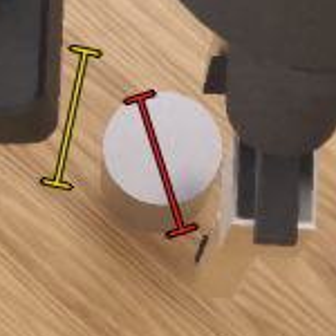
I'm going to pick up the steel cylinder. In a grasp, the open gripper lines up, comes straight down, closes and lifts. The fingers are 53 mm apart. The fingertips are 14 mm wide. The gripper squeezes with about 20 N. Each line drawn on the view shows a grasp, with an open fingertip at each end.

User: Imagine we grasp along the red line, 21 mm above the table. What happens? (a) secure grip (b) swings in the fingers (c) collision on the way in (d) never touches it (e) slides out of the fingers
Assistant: a
